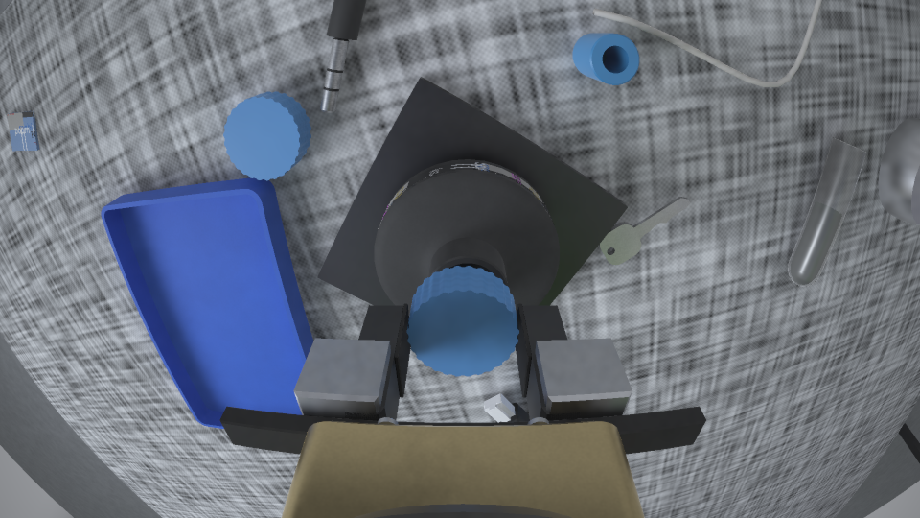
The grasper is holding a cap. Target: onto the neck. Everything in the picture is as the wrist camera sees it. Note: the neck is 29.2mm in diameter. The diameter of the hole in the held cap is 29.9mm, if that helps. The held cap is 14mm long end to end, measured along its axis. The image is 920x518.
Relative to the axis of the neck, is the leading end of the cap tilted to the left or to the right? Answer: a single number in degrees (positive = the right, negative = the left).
0
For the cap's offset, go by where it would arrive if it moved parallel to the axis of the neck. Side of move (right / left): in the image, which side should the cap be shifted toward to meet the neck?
Right
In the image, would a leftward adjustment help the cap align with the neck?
No
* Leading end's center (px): x=463, y=310
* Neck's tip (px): x=467, y=292
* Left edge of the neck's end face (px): x=428, y=292
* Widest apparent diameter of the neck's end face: 78 px
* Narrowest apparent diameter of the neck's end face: 65 px
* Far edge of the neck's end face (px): x=467, y=323
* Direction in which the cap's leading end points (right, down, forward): [0.00, -0.48, 0.88]
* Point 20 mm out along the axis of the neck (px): x=468, y=326
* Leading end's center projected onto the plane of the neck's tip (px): x=463, y=293
